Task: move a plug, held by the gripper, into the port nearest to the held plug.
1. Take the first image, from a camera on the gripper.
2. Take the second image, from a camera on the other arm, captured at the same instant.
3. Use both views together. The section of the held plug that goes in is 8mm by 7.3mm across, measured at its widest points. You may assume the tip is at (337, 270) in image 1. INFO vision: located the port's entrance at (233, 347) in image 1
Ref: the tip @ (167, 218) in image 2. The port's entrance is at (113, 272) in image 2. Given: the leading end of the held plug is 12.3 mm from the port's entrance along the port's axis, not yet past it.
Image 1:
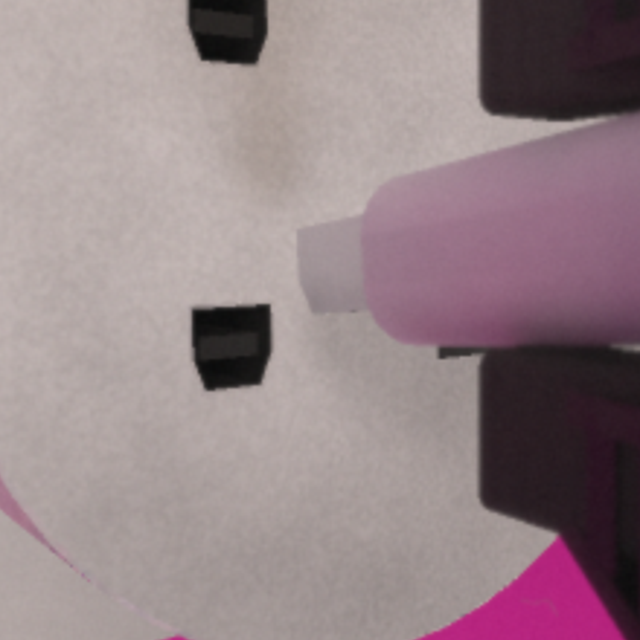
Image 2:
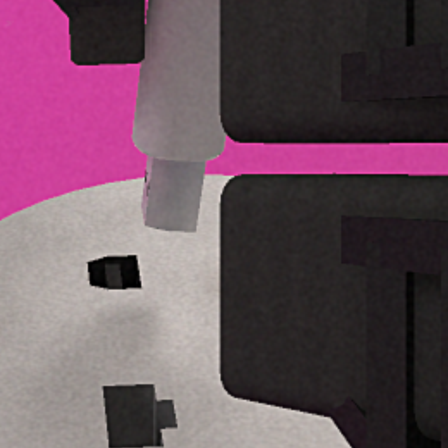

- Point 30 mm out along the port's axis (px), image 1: (440, 388)
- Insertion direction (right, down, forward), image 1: [-0.58, 0.00, 0.82]
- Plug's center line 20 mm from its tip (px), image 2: (184, 93)
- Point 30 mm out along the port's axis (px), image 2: (114, 102)
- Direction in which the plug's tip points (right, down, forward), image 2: [-0.07, 0.89, 0.46]
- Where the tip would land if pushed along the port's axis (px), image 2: (165, 285)
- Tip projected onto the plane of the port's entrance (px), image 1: (265, 266)
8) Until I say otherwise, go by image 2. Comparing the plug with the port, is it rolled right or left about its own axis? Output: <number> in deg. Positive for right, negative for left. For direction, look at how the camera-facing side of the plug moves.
-0.9
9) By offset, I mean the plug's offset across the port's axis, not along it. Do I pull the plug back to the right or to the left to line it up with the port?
left
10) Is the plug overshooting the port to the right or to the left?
right
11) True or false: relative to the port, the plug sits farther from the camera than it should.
False
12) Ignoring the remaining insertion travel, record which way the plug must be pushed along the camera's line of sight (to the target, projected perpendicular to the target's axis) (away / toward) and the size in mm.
Away, 2.9 mm
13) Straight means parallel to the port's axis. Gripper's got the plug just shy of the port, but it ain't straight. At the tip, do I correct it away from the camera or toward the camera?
Away
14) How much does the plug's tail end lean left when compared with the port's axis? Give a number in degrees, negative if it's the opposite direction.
-5.4
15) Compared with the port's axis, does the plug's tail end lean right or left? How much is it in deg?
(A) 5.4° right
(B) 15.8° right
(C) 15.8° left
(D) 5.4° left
A
